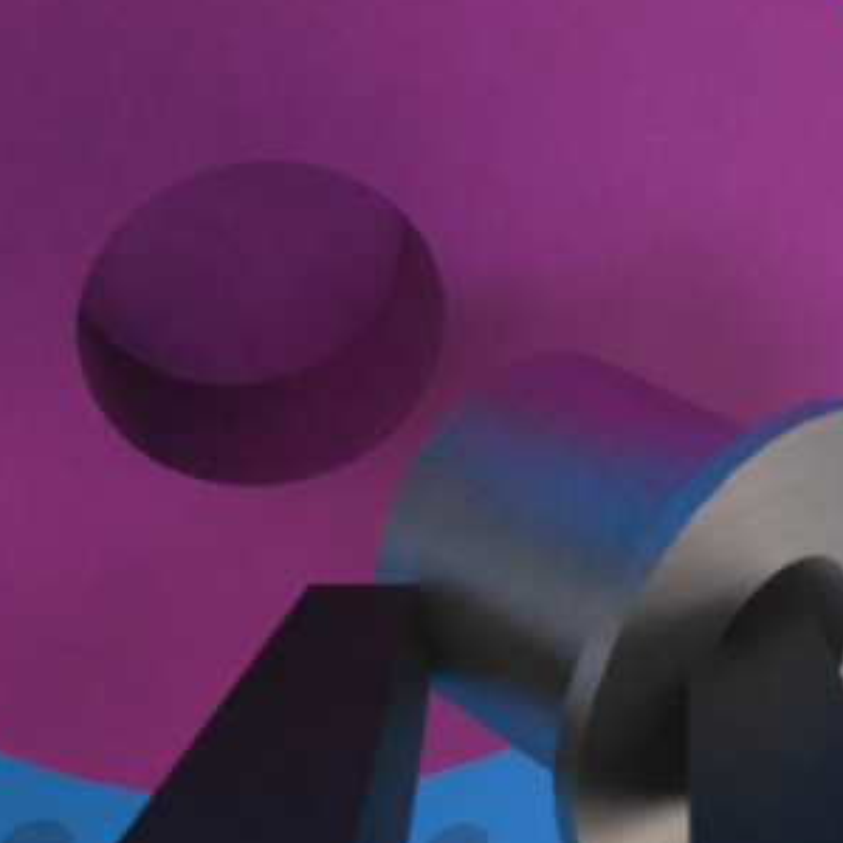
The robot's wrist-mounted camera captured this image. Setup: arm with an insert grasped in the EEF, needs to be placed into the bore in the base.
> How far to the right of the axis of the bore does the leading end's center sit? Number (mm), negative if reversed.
12.7

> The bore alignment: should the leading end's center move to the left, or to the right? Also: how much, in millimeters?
Left, 12.7 mm

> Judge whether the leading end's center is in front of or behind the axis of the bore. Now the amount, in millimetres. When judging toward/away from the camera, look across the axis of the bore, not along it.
Behind, 13.0 mm

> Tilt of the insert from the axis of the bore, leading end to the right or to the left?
Left

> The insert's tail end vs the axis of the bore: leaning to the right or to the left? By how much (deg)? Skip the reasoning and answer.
Right, 27.1 degrees

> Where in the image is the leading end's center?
(519, 525)

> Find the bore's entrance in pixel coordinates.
(267, 332)

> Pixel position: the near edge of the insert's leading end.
(479, 383)

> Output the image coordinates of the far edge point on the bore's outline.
(329, 472)

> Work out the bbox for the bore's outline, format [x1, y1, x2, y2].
[76, 161, 445, 486]

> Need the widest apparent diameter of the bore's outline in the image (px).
371 px

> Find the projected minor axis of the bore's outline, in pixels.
323 px

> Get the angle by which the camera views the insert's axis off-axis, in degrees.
51.4 degrees

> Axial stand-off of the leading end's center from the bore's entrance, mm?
19.5 mm

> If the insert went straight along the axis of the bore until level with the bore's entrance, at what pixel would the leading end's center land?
(461, 402)
